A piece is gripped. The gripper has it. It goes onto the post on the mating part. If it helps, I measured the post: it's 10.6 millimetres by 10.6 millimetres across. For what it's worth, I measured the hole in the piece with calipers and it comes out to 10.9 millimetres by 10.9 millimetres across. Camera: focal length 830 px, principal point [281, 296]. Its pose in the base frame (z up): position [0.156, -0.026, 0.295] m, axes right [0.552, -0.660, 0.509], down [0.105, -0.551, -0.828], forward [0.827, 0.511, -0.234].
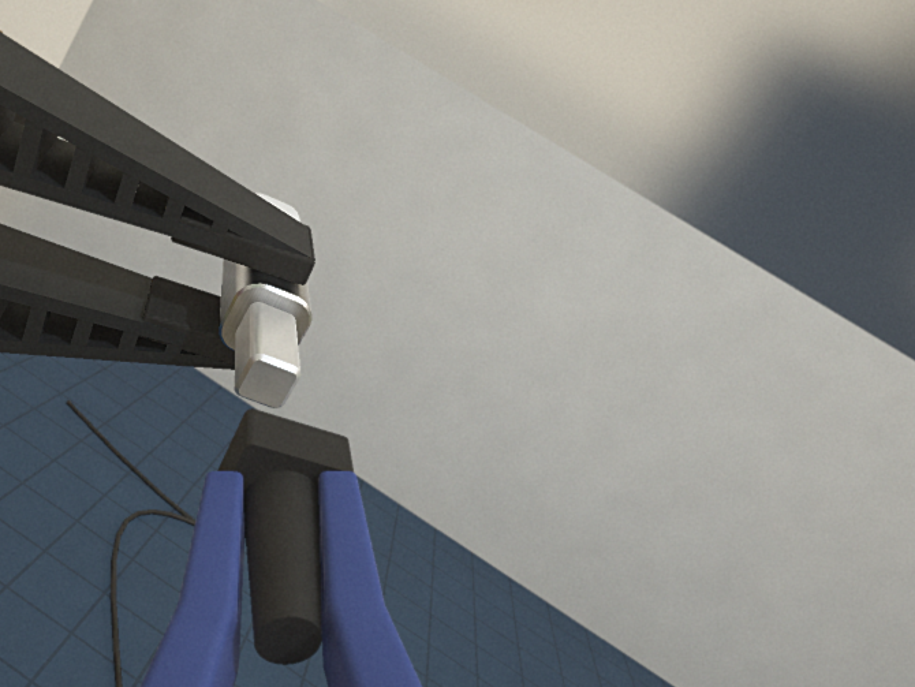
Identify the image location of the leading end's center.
[279, 462]
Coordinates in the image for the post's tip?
[267, 384]
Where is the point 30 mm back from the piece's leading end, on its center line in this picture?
[286, 609]
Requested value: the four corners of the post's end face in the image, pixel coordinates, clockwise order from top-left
[256, 358], [298, 374], [278, 409], [236, 393]
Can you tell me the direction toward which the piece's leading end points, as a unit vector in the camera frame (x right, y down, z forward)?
[-0.03, -0.48, 0.87]
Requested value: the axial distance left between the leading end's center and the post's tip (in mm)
22.4 mm
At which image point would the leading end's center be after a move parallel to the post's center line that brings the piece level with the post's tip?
[275, 384]
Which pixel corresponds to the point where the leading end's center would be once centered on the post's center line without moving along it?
[270, 462]
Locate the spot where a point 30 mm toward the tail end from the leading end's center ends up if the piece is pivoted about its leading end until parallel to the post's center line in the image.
[286, 609]
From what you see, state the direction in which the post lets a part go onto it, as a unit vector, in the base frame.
[0.65, 0.74, 0.18]
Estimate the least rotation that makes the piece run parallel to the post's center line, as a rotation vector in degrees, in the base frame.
[0, 0, 0]
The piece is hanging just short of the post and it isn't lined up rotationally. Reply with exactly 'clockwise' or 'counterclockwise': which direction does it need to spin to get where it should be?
clockwise
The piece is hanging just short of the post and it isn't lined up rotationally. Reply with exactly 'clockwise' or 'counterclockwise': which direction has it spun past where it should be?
counterclockwise
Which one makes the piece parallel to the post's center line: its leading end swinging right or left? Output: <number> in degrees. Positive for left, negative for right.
0.0
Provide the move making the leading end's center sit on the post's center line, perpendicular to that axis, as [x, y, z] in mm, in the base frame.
[-0.9, 1.0, -0.6]
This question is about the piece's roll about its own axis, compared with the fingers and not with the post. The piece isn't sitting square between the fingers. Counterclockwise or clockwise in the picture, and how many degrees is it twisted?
Clockwise, 22.0°
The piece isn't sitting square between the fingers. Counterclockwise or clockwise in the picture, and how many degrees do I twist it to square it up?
Counterclockwise, 22.0°
